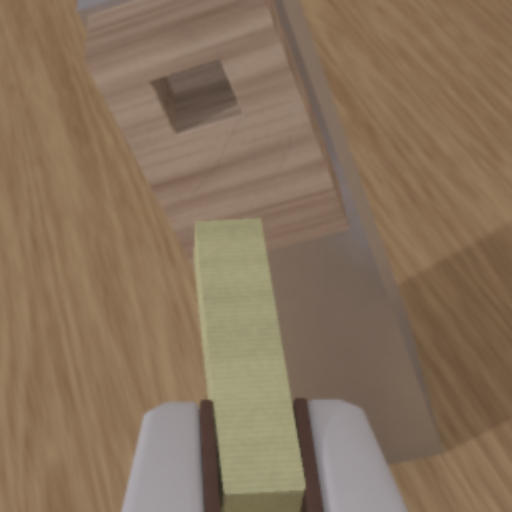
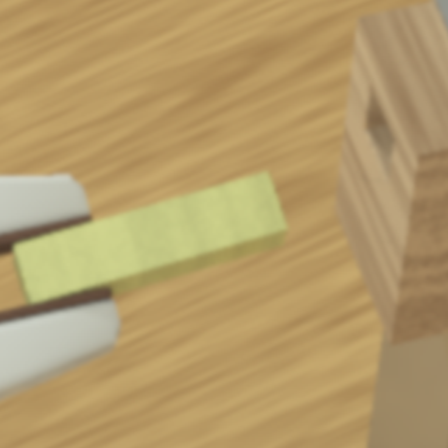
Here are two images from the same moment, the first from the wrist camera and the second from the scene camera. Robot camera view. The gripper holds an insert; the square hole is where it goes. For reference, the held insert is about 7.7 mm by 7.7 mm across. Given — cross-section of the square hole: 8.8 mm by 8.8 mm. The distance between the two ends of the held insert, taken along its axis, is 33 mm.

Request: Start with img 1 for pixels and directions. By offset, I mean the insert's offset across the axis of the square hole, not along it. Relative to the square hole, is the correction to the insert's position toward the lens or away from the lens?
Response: Toward the lens

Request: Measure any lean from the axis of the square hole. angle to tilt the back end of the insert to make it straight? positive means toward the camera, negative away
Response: +6°

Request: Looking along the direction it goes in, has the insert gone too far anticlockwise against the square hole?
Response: No

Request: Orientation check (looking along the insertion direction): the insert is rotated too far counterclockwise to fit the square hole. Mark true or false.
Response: False

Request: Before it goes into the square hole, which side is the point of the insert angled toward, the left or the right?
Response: It's angled toward the left.

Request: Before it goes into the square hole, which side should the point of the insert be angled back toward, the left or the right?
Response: It should be angled back toward the right.

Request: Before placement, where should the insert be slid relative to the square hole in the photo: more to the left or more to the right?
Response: It should be slid more to the left.

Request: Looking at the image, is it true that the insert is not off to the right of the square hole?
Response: No

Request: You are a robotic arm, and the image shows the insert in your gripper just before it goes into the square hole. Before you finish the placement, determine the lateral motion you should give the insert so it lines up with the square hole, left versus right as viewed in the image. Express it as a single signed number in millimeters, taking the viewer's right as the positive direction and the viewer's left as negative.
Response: -2.2 mm
